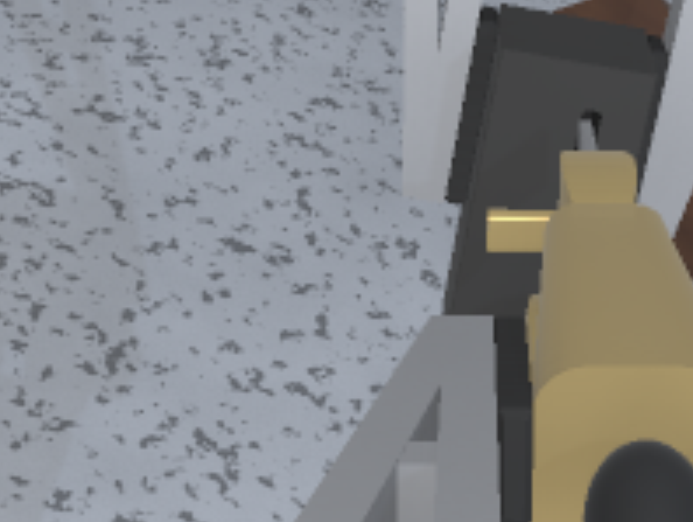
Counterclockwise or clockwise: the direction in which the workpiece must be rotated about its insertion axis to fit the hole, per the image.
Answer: clockwise
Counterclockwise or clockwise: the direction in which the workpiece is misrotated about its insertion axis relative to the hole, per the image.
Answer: counterclockwise
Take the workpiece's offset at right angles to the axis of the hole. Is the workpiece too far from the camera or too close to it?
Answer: Too close to the camera, by 1.6 mm.
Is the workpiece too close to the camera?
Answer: Yes.
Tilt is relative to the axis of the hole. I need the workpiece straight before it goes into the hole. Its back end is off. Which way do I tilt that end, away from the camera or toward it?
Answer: Away from the camera.
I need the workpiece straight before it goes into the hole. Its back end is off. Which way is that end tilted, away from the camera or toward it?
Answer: Toward the camera.
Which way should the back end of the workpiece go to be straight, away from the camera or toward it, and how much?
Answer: Away from the camera, 2 degrees.
